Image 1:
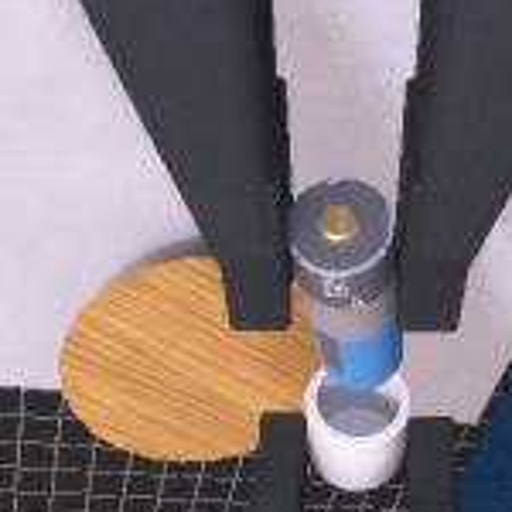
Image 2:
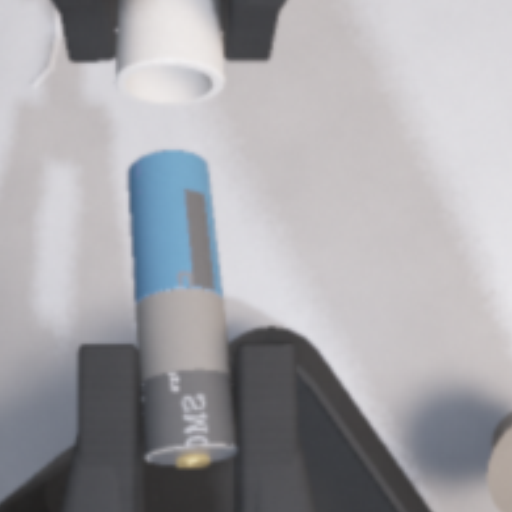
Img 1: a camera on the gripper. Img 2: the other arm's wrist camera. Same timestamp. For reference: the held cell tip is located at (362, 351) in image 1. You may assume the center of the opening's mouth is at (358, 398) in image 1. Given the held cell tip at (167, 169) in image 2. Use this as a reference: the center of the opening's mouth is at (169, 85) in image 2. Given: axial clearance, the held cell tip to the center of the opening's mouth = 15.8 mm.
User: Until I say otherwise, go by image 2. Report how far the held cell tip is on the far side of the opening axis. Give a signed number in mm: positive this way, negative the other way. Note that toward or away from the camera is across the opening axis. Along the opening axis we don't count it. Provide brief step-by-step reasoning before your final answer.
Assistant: Image 2: leading end at (167, 169), opening at (169, 85)
Image 1: leading end at (362, 351), opening at (358, 398)
Let g be the gap along the axis, d the offset away from image 2's camera, and s the offset to the right in image 2
s ≈ -0.3 mm
In image 2 it looks 14.7 mm out along the axis: 0.91 g + 0.42 d = 14.7
In image 1 it looks 8.2 mm out along the axis: 0.47 g + 0.88 d = 8.2
Solving: g = 15.7 mm, d = 0.9 mm
=> 0.9

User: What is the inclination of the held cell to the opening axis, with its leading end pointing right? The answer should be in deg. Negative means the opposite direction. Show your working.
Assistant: Leading end at (167, 169)
50 mm back along its center line: (192, 456)
If it were straight, that would be at (168, 462)
The difference has a component of 23.0 px right
At about 6.43 px/mm, that's 23.0 / 6.43 = 3.6 mm
Its tail end leans asin(3.6 / 50) = 4° that way, so its leading end points left
=> -4

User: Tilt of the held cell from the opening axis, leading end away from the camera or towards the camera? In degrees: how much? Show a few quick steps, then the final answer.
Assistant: If it were straight, the held cell would be seen about 71° from end-on
It's seen about 60° from end-on
Its tail end leans 71 - 60 = 11° towards the camera, so its leading end points away from the camera
=> away, 11°

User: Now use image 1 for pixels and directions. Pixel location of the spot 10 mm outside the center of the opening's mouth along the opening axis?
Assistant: (359, 372)

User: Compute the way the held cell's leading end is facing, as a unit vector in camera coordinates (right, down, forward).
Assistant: [0.07, 0.22, 0.97]

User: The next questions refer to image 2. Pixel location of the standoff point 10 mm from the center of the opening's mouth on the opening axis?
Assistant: (169, 136)

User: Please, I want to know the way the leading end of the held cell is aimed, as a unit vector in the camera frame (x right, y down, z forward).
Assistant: [-0.08, -0.86, 0.50]

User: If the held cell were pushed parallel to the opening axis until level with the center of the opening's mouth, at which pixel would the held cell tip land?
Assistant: (167, 87)

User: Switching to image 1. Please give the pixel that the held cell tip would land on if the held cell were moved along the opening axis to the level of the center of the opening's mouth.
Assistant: (360, 395)
